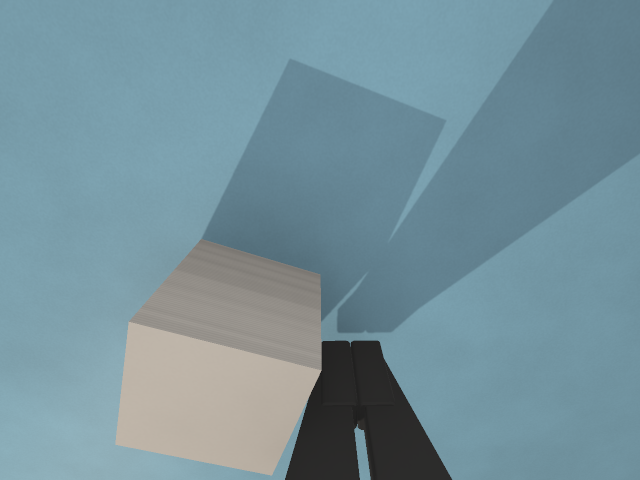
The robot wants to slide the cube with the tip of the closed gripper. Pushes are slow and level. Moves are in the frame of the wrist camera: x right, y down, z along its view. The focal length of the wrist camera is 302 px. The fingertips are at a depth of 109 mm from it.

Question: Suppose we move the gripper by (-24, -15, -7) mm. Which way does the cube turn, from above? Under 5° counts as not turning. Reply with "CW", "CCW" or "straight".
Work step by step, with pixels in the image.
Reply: The push goes from (349, 352) to (281, 315).
In the image, it goes mostly left.
The center of mass is at (233, 346). Projected to the push's height, it's at (243, 318).
The push's line passes above the center of mass.
Pushing left, above the center of mass, turns it counterclockwise.
Answer: CCW
